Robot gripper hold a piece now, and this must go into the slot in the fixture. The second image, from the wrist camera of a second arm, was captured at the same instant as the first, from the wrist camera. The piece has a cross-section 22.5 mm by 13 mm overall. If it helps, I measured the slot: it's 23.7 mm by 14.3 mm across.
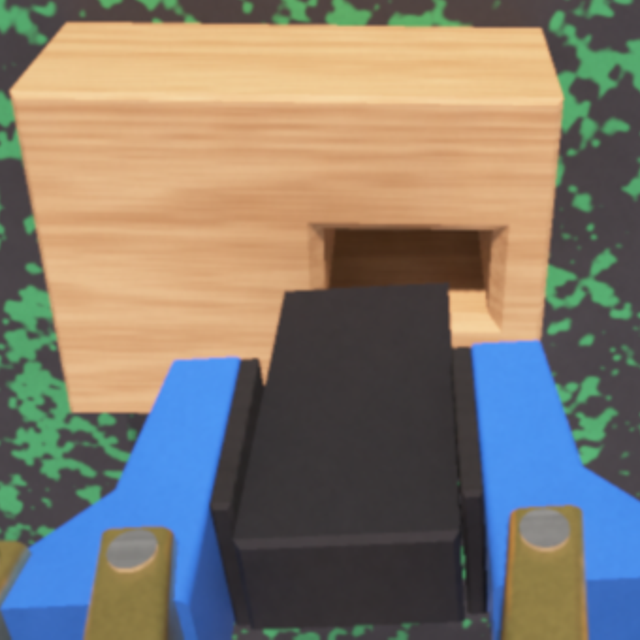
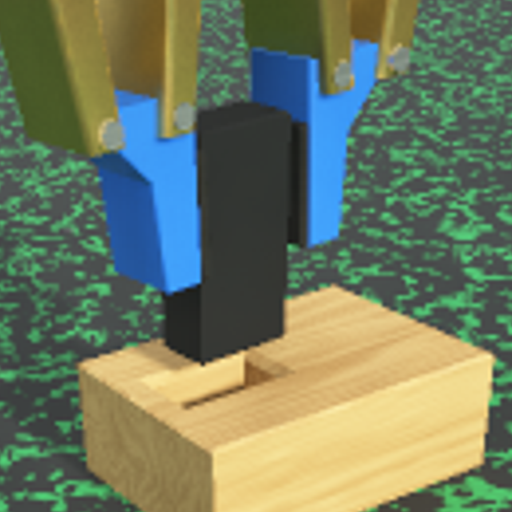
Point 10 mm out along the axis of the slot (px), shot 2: (215, 330)
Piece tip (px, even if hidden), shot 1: (370, 322)
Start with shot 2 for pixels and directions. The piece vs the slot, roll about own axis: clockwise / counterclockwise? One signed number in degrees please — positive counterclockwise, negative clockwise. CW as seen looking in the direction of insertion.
5
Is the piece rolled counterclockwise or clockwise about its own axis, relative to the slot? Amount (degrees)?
Counterclockwise, 5°
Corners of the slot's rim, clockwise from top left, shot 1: (322, 235), (493, 237), (488, 321), (324, 319)
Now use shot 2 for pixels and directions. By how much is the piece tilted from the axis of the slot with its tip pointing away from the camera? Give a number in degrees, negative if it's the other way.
1
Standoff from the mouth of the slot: 4.4 mm
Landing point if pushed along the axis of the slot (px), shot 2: (225, 362)
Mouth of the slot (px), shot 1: (407, 279)
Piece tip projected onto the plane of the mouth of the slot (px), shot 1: (371, 304)
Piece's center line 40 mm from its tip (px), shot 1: (354, 544)
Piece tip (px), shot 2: (224, 343)
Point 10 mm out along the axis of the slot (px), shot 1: (407, 321)
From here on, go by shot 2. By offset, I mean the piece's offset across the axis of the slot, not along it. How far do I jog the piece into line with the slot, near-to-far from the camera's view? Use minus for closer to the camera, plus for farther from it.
-6.5 mm
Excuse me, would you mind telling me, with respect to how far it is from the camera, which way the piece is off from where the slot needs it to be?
Too far from the camera
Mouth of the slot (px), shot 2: (217, 375)
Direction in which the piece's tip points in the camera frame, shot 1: [0.00, -0.47, 0.88]
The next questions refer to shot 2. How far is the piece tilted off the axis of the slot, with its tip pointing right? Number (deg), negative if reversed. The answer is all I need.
-1
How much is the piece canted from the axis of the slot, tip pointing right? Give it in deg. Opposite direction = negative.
-1
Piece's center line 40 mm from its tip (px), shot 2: (223, 145)
